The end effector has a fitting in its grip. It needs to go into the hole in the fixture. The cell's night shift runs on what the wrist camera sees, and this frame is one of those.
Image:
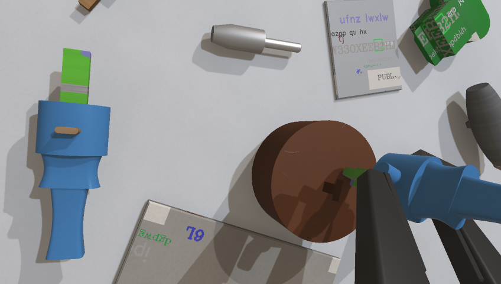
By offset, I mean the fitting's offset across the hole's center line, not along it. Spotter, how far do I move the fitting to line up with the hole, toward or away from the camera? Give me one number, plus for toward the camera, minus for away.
+5.5 mm
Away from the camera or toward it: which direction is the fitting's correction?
Toward the camera.
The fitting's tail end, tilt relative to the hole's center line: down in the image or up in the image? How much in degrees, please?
Up, 2°
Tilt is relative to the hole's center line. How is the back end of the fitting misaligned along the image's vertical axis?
Tilted up
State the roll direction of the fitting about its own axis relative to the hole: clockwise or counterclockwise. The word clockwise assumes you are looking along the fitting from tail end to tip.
Clockwise
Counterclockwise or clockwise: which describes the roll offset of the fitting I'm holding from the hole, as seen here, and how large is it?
Clockwise, 12°.
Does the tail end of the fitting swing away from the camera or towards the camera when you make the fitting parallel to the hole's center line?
Towards
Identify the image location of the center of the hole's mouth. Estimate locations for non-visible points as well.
(332, 189)
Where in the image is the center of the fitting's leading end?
(350, 174)
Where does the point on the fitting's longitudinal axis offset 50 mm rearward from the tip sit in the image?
(487, 201)
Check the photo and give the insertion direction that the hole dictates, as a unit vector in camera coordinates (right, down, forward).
[-0.32, -0.04, 0.95]
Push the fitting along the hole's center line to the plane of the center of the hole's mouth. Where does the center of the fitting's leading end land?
(348, 174)
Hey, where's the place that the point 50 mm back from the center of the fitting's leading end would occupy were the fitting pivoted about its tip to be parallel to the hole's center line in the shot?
(478, 205)
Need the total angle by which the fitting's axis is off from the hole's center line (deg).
4°
